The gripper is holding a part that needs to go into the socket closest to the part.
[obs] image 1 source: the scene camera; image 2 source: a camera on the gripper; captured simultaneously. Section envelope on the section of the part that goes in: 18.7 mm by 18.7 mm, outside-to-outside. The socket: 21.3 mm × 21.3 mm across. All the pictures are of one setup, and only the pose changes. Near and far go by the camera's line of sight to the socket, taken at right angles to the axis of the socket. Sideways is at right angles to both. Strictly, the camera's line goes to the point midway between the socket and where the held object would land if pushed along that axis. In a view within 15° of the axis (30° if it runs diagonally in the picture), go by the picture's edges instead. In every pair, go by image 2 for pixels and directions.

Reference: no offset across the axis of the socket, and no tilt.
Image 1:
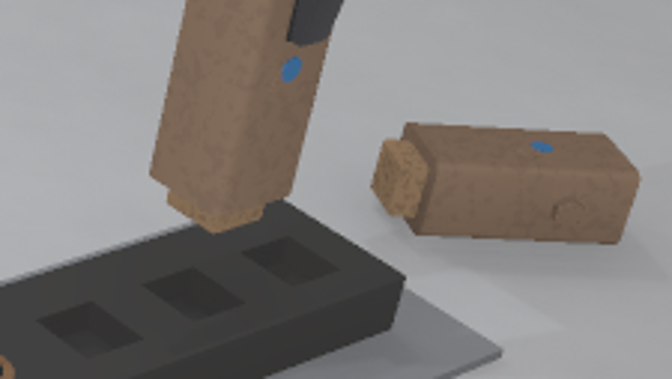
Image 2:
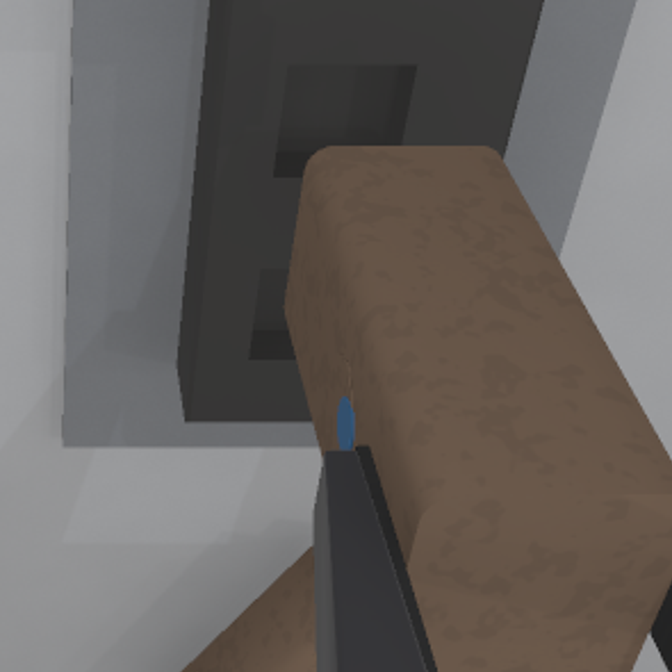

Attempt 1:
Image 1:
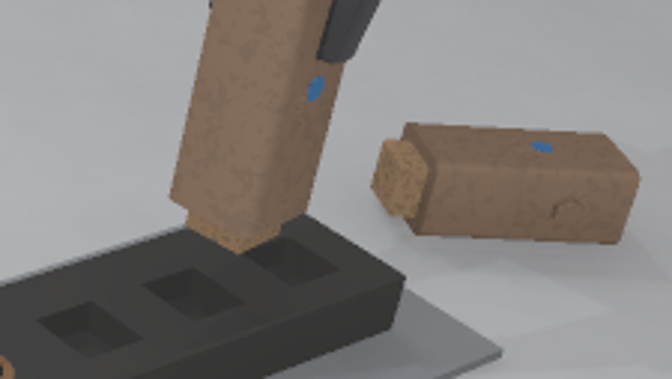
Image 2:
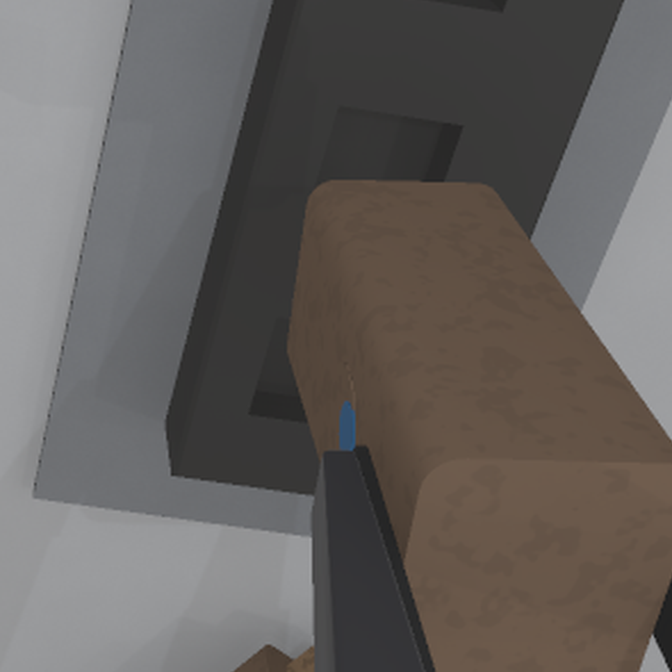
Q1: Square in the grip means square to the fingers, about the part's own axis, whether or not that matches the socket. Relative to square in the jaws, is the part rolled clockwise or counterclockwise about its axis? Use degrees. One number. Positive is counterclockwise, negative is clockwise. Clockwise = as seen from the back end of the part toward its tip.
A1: -1

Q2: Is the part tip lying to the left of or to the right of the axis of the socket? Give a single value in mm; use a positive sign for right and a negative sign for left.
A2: -6.2
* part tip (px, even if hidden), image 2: (377, 252)
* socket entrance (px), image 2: (382, 174)
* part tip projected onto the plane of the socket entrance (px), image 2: (350, 195)
